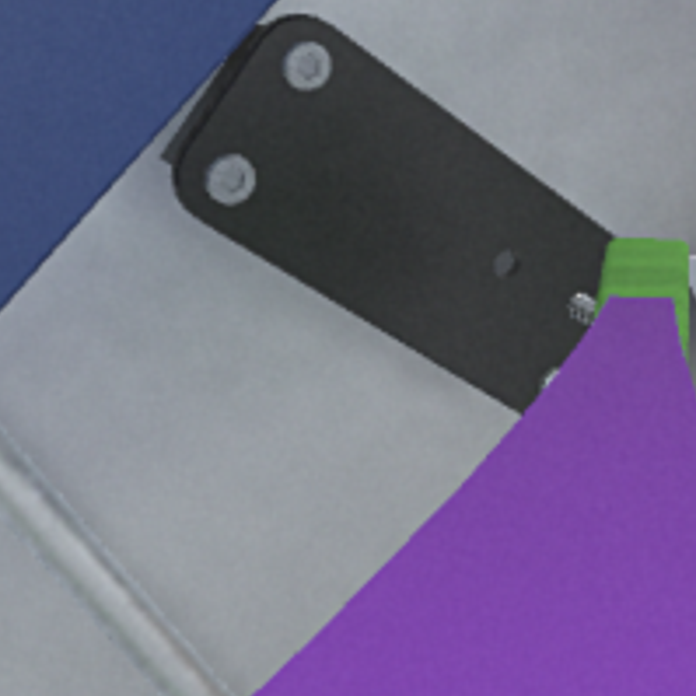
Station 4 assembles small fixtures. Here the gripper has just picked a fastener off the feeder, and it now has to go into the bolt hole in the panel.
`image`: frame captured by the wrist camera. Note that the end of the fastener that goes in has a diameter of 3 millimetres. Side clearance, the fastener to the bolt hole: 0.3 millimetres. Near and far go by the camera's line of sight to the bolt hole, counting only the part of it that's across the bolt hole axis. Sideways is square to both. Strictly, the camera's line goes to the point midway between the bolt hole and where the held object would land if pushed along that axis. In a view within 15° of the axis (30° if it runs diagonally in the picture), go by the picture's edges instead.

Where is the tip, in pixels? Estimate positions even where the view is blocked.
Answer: x=579, y=305

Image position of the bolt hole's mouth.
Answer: x=507, y=264

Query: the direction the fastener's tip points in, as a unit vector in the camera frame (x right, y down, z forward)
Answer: [-0.47, -0.30, 0.83]

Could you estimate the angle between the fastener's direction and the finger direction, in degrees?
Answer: 29.1°

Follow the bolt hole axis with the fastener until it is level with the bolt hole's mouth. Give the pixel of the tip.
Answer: x=500, y=267

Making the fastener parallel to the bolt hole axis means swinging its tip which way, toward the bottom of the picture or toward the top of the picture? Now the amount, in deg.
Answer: Hard to tell from this view: somewhere between 9.0° up and 21.0° down. I'd look again from closer, or from another side.

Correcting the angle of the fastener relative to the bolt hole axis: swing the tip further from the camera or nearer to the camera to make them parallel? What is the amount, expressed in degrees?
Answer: Hard to tell from this view: somewhere between 16.0° nearer and 18.0° further. A closer look or another angle would help.

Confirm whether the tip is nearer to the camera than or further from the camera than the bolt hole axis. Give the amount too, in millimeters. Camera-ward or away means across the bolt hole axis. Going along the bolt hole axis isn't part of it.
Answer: nearer, 0.7 mm
